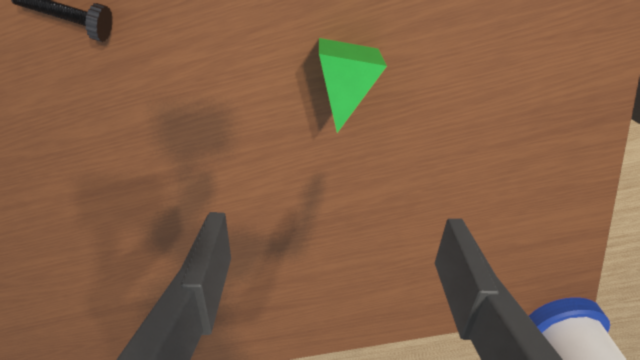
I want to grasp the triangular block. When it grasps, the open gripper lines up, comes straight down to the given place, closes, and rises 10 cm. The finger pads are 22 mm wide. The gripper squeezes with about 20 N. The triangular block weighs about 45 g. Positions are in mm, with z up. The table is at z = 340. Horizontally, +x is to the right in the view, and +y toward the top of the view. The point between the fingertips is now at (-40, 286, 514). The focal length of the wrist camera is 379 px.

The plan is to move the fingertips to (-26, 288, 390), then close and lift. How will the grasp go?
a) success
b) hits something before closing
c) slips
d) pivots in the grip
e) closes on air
e

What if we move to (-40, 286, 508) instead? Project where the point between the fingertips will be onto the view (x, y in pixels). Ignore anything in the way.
(334, 228)

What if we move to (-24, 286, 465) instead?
(362, 171)

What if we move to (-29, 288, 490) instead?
(357, 197)

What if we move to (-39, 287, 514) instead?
(336, 236)

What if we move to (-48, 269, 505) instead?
(315, 252)

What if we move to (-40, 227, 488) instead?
(330, 286)

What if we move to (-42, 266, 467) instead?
(326, 205)
